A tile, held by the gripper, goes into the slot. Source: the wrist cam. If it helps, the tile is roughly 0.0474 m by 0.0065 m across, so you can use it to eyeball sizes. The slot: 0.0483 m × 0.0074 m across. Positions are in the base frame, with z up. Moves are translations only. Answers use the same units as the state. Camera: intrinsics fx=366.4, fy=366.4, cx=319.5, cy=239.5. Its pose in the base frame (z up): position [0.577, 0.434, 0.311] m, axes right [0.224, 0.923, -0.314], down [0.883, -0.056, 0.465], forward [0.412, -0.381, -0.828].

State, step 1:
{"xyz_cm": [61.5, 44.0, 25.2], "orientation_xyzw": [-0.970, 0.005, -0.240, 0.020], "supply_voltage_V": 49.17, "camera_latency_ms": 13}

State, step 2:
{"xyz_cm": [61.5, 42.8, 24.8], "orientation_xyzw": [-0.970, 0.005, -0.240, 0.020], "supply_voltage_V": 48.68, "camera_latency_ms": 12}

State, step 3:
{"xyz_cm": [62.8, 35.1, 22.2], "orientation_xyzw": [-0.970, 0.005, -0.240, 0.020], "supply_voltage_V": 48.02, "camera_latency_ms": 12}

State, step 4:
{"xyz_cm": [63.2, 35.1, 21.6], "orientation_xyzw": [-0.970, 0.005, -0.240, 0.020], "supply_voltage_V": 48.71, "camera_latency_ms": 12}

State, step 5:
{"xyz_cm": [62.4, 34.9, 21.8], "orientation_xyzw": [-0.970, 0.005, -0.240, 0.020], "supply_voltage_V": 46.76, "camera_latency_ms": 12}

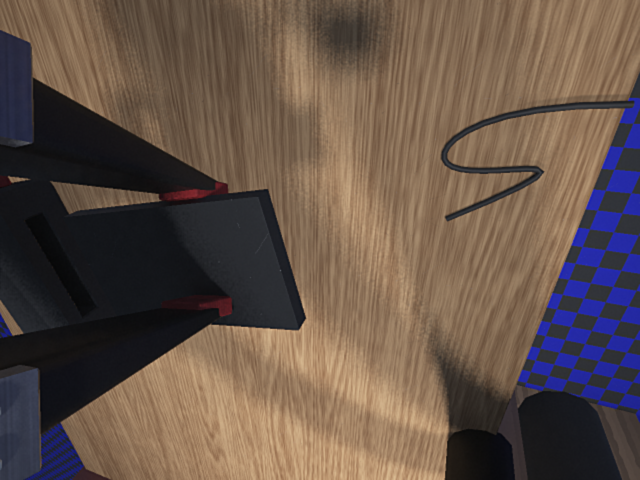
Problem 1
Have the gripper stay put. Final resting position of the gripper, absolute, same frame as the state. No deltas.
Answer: [62.4, 34.9, 21.8]
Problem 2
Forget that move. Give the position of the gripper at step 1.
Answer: [61.5, 44.0, 25.2]
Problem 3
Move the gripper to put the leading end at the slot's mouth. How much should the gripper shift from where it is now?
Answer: [0.0, -2.3, -0.1]
